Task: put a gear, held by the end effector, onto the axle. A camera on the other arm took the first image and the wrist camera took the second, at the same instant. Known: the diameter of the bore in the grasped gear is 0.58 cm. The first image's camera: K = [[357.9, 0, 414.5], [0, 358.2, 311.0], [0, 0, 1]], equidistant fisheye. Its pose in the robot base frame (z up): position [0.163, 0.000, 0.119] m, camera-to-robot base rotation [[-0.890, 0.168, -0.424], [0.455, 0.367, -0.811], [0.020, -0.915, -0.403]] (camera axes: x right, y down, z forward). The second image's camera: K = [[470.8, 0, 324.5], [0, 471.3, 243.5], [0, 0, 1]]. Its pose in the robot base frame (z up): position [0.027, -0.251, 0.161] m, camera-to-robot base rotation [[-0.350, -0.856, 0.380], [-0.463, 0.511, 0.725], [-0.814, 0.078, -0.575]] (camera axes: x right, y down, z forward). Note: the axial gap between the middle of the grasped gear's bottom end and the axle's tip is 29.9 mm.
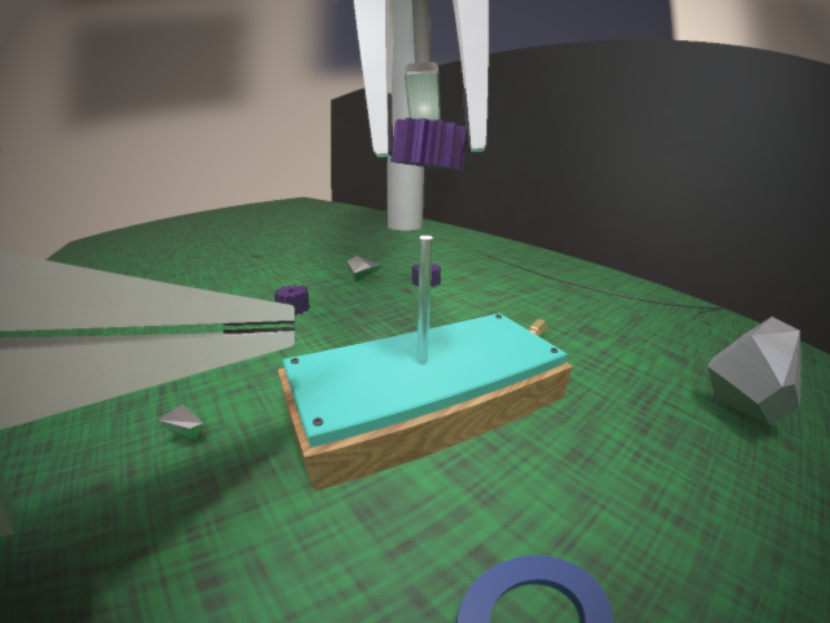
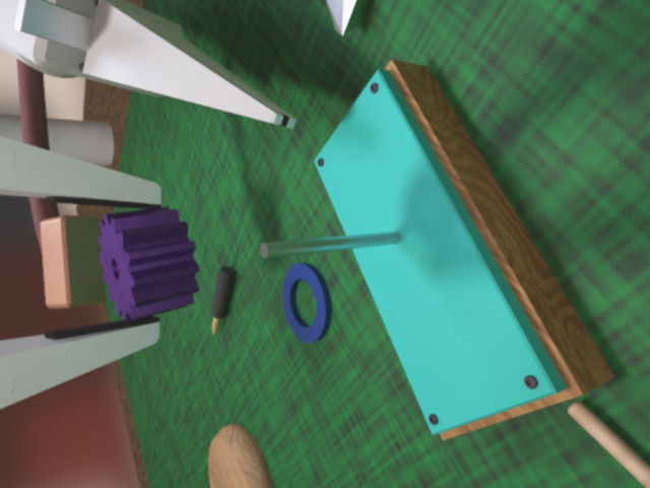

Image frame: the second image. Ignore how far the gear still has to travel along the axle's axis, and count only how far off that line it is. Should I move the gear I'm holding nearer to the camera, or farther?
I should move it farther.
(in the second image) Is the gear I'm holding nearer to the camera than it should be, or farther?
It's nearer than it should be.
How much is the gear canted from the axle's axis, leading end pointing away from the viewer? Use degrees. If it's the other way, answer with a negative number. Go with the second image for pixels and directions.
4
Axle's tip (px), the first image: (426, 237)
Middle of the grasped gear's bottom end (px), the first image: (426, 165)
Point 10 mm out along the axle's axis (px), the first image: (426, 213)
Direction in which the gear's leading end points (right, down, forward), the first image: [-0.11, 0.93, 0.34]
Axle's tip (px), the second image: (264, 250)
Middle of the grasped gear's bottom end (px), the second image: (176, 257)
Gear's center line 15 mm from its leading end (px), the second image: (123, 267)
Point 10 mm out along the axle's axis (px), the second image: (236, 253)
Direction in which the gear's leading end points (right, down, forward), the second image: [0.76, -0.17, 0.62]
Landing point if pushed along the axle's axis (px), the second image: (267, 248)
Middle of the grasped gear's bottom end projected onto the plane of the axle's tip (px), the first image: (424, 236)
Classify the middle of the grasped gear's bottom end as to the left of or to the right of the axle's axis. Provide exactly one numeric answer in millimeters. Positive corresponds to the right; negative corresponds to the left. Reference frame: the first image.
-0.6
